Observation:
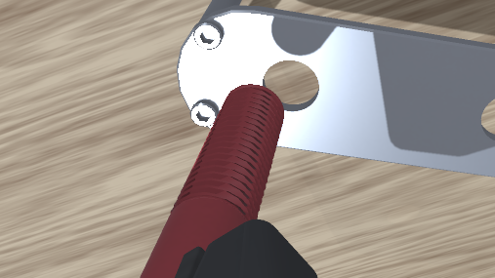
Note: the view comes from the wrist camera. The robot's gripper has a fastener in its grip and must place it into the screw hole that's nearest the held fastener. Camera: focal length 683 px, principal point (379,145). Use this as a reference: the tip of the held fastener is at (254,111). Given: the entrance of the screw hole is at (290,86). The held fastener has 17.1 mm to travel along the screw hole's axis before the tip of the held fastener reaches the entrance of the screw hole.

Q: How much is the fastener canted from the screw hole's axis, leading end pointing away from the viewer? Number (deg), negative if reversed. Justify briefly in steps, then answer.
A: If it were straight, the fastener would be seen about 29° from end-on
It's seen about 27° from end-on
Its rear end leans 29 - 27 = 2° toward the viewer, so its leading end points away from the viewer
So: 2

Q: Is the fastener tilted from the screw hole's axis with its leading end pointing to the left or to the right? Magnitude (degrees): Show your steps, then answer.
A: Leading end at (254,111)
30 mm back along its center line: (213,219)
If it were straight, that would be at (218,226)
The difference has a component of 6.7 px to the left
At about 8.48 px/mm, that's 6.7 / 8.48 = 0.8 mm
Its rear end leans asin(0.8 / 30) = 2° that way, so its leading end points to the right
So: right, 2°

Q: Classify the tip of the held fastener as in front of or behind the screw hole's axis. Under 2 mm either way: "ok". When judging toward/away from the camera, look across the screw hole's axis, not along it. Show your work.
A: Leading end at (254,111), screw hole at (290,86)
Gap along the axis ≈ 17.1 mm
Pushed straight in, it lands at (267,67)
Its miss has a component of 12.2 px toward the viewer
Scale that way ≈ 4.97 px/mm
Offset = 12.2 / 4.97 = 2.5 mm
So: in front
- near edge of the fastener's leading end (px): (260,84)
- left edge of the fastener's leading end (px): (224,103)
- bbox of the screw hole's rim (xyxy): [262, 60, 319, 111]
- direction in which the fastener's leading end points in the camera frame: [0.00, -0.48, 0.88]
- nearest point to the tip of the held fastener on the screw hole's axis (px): (280,131)
